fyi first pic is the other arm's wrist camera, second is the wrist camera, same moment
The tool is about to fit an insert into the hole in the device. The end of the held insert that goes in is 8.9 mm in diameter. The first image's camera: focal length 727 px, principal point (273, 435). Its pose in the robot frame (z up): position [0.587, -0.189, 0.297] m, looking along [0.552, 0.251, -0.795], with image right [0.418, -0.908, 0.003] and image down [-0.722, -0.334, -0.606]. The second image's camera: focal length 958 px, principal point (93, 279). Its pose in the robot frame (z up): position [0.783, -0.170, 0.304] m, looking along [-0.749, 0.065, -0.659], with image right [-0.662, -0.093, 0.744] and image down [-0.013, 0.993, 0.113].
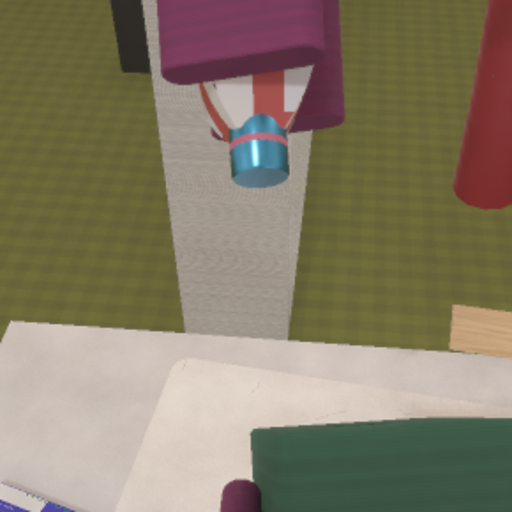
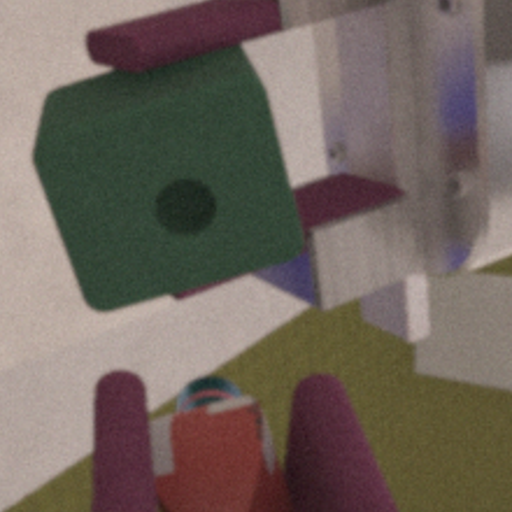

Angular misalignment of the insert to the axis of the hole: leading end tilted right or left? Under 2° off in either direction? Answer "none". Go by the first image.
none
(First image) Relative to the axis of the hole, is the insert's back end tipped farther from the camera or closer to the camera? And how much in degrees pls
1.9° farther
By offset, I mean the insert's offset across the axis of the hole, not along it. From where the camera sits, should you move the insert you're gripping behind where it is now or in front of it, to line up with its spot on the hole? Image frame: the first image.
In front
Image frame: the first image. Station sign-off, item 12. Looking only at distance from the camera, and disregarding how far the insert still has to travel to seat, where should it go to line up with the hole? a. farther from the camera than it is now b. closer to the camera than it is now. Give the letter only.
b
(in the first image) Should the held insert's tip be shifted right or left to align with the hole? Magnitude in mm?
12.7 mm right
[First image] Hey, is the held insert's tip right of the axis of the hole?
no
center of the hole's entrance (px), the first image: (359, 424)
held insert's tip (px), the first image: (260, 178)
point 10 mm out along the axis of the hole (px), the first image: (355, 358)
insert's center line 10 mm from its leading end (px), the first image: (256, 112)
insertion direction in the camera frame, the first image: [0.06, 1.00, 0.03]
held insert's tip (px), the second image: (209, 401)
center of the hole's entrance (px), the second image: (185, 208)
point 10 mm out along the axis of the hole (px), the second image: (189, 232)
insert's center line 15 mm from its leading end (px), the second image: (217, 471)
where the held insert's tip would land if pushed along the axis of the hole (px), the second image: (188, 277)
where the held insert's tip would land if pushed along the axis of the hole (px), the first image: (275, 429)
